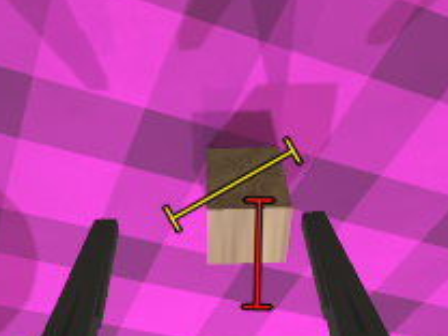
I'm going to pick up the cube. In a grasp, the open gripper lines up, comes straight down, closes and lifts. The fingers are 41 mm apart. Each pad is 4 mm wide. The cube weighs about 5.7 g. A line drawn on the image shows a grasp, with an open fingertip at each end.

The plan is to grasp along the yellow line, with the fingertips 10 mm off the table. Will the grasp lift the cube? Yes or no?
No
